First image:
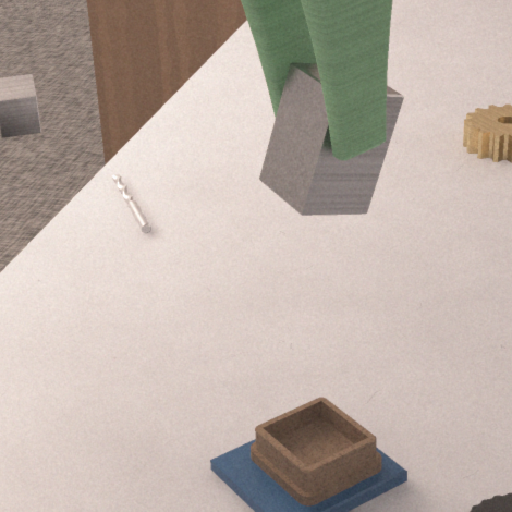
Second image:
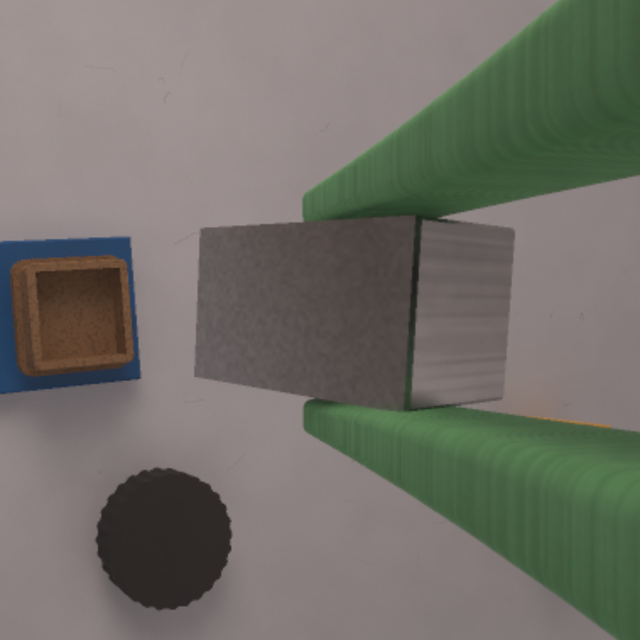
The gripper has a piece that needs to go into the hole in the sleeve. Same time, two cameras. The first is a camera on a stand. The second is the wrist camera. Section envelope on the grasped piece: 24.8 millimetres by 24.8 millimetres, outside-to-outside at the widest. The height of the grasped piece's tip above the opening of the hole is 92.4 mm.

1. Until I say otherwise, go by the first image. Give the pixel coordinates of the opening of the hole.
(315, 432)

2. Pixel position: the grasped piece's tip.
(312, 197)

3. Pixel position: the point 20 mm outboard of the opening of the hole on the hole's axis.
(314, 386)

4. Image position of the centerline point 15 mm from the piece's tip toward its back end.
(325, 153)

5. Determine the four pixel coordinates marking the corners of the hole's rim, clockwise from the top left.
(262, 427), (321, 400), (368, 437), (308, 466)

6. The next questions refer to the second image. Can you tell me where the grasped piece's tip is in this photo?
(246, 303)

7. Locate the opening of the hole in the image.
(81, 313)

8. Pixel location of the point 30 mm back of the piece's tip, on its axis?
(402, 311)

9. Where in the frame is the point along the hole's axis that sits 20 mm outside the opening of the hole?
(105, 311)

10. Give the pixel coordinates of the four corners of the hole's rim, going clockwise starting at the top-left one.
(35, 271), (120, 267), (126, 354), (42, 362)

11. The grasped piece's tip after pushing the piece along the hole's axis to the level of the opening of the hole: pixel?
(81, 317)

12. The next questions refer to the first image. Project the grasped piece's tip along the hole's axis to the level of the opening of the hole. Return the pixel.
(315, 434)

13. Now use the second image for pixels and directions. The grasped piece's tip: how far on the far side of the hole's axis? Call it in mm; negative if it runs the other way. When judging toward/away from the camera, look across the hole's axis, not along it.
0

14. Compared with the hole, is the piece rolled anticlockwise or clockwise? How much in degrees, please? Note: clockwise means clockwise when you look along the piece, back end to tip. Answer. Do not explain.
Clockwise, 4 degrees

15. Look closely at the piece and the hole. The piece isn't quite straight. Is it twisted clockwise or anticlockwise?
clockwise

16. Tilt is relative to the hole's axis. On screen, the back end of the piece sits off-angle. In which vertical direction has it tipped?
Down

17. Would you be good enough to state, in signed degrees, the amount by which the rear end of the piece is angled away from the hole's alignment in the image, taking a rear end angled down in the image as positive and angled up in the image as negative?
+6°

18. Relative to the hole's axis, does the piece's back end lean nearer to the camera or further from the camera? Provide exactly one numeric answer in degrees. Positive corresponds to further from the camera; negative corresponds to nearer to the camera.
16

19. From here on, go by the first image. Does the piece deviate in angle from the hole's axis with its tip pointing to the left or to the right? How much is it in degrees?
Left, 16 degrees

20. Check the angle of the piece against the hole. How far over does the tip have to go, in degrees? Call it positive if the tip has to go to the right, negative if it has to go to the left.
+16°

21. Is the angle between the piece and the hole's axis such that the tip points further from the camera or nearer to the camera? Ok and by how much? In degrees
Nearer, 5 degrees

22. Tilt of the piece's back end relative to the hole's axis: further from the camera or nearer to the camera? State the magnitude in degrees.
Further, 5 degrees
